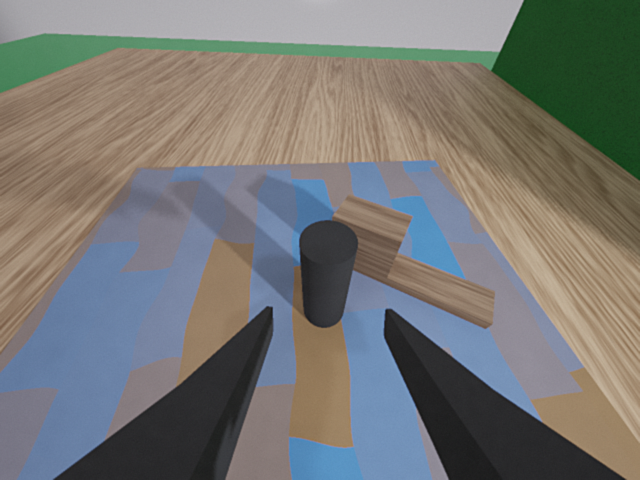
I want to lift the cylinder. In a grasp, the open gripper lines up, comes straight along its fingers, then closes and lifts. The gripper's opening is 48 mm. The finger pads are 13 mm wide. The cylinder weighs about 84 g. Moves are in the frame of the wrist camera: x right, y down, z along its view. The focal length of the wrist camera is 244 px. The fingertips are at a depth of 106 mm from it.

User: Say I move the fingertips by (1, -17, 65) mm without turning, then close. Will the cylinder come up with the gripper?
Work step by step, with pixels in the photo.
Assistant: Open fingertips: (292, 265) and (360, 266)
Their height above the table: 64 mm
Way in: clear.
The fingers overlap it by 30 mm from their tips.
Width at the pads: 35 mm
Once gripped, the pads press on it head-on.
Weight: about 84 g
Center of mass: (325, 280)
The pads can hold that.
Answer: Yes
